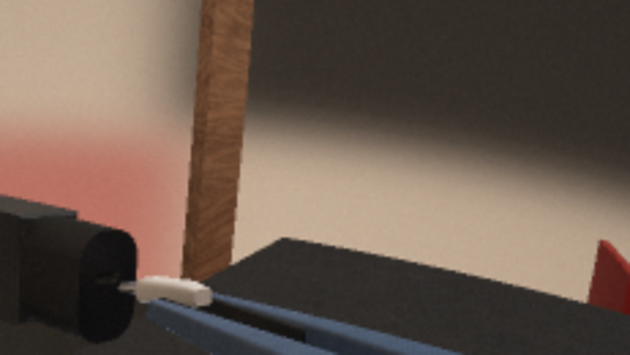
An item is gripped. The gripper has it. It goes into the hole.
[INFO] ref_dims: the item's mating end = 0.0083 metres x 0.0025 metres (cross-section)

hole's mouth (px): (107, 277)
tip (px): (128, 286)
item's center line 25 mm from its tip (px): (199, 296)
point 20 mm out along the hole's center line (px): (156, 293)
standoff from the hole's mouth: 8.3 mm
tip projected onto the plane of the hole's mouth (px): (108, 280)
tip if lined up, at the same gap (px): (126, 283)

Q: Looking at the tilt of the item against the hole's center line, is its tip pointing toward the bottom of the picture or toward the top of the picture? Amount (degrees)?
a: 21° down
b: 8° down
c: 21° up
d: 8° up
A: b

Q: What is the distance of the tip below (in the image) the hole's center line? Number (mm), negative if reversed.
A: 0.5

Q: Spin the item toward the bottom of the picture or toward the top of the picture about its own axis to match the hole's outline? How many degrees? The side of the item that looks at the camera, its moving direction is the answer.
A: Can't tell exactly from this view: somewhere between 6° up and 24° down. I'd look again from closer, or from another side.

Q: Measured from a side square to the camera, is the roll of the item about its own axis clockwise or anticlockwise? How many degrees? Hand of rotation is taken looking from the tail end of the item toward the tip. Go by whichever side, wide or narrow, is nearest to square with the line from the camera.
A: Hard to tell from this view: somewhere between 13° clockwise and 17° anticlockwise. A closer look or another angle would help.

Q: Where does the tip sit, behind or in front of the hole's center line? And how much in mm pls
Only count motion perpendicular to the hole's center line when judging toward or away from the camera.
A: behind, 0.9 mm
